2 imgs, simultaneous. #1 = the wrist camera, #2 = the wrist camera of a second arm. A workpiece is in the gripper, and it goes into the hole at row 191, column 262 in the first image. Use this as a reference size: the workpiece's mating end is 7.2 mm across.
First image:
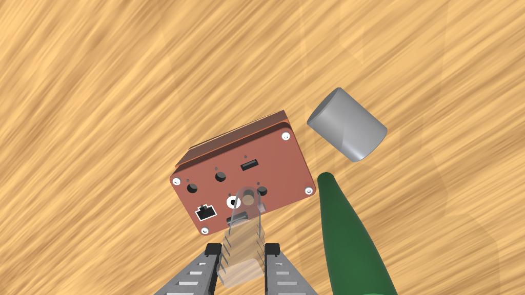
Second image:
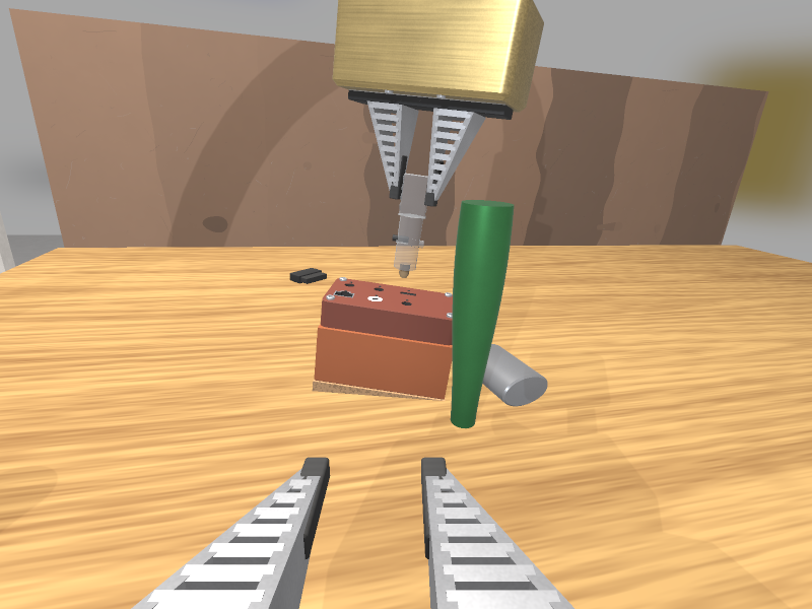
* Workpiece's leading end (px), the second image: (403, 277)
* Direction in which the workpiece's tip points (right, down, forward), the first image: [0.00, -0.29, 0.96]
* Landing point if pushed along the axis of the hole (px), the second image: (400, 298)
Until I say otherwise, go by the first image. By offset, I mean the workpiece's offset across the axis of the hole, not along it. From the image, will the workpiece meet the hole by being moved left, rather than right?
No
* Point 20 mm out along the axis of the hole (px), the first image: (262, 205)
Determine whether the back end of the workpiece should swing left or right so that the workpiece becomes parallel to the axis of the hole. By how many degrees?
0°
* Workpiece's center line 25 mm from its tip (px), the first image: (246, 213)
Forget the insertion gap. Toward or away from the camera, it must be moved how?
Away from the camera
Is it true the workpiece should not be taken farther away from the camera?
No
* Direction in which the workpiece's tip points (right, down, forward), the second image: [-0.14, 0.93, 0.35]
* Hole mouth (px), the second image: (406, 303)
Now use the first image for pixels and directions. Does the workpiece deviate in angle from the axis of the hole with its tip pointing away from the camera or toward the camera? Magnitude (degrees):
0°
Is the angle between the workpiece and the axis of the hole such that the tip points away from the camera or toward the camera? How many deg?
0°
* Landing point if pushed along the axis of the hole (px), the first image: (250, 182)
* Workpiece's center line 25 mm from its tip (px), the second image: (408, 242)
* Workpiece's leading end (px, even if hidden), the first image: (248, 192)
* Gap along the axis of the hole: 16.0 mm
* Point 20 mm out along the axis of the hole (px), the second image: (410, 276)
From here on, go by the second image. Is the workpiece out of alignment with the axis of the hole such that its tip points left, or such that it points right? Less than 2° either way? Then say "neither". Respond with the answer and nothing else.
neither
